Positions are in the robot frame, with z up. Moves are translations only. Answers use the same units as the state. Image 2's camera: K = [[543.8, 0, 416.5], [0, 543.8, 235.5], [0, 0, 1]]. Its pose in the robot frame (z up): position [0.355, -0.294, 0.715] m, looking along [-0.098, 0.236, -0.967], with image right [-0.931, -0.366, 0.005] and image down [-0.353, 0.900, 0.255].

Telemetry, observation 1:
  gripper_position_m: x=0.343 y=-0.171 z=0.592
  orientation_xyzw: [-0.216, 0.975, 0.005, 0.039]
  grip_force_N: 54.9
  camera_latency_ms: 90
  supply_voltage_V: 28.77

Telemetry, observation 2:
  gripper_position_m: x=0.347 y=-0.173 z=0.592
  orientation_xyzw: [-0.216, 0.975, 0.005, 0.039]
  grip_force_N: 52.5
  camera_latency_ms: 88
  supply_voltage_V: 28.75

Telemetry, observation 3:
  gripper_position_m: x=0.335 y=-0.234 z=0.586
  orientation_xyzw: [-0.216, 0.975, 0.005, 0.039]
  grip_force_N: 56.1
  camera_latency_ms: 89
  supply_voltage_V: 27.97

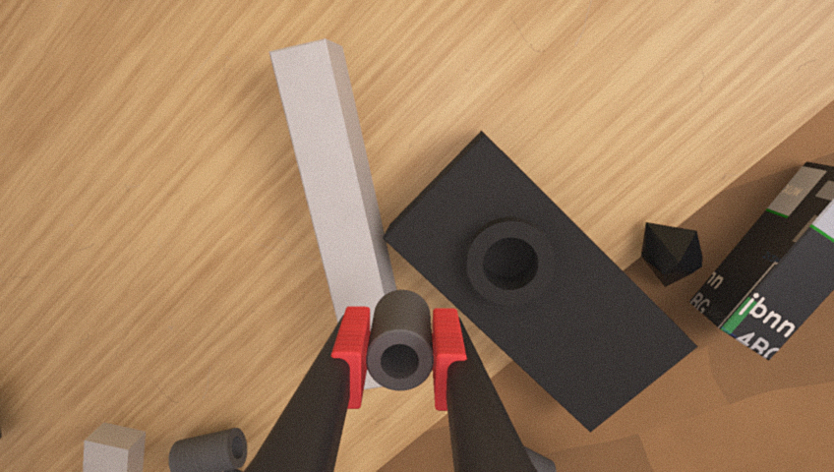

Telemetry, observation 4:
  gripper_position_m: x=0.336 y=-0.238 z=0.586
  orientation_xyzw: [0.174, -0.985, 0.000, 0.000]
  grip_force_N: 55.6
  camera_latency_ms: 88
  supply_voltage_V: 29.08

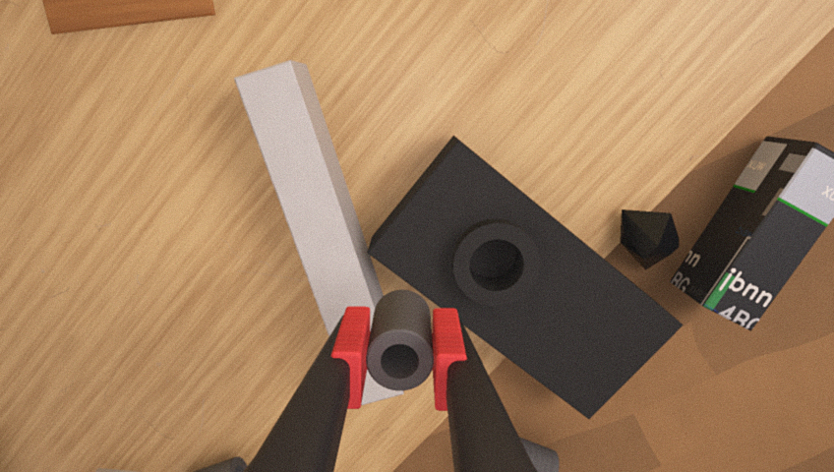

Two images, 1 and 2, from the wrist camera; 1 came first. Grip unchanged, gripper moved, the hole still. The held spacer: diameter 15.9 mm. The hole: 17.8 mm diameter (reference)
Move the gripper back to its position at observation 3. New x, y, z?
x=0.335 y=-0.234 z=0.586

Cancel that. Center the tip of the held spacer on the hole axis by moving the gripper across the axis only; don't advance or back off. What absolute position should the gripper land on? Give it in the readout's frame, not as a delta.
x=0.310 y=-0.255 z=0.586

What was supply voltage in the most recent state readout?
29.08 V

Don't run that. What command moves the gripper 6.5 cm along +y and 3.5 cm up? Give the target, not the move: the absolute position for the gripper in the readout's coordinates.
x=0.336 y=-0.173 z=0.621
